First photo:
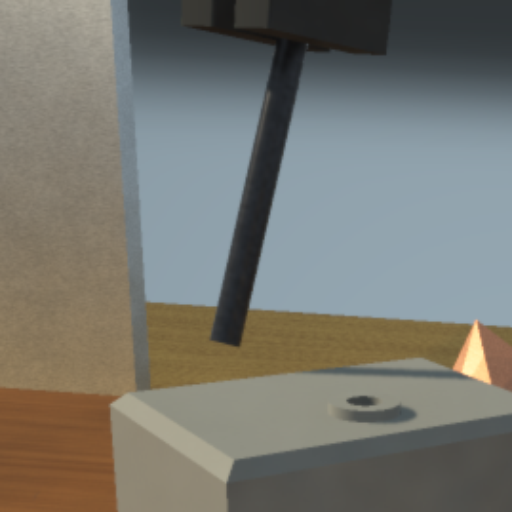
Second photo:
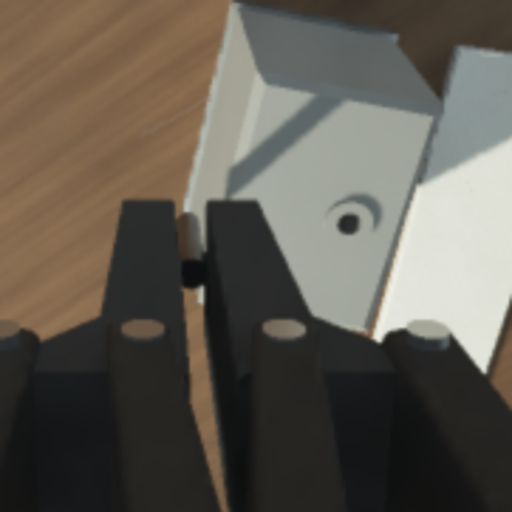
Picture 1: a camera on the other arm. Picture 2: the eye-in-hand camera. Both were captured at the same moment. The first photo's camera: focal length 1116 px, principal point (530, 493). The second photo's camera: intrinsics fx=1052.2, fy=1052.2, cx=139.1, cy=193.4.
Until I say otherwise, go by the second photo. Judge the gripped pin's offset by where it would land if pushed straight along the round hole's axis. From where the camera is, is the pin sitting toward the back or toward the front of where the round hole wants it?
front
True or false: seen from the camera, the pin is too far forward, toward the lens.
True
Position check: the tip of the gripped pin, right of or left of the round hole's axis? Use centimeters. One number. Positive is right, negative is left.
-3.10
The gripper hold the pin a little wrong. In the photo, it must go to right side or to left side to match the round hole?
Right side
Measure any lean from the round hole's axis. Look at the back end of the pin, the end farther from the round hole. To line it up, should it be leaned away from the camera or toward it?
Away
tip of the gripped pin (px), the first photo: (224, 343)
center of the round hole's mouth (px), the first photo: (364, 401)
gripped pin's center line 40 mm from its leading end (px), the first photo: (283, 82)
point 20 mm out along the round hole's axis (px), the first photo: (365, 251)
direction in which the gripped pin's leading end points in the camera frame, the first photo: [-0.24, 0.97, 0.06]
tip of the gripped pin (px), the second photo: (187, 223)
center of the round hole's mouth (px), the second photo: (349, 224)
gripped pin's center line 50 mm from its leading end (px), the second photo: (191, 264)
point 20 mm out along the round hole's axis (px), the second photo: (368, 272)
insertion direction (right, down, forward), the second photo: [0.00, -0.41, 0.91]
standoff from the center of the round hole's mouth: 0.17 cm
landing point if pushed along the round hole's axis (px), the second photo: (187, 219)
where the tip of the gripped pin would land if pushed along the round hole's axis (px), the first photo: (225, 355)
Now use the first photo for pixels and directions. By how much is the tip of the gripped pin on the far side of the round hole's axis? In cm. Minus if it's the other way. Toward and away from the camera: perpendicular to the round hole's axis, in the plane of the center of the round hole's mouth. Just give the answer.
2.59
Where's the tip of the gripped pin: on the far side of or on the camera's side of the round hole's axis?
far side
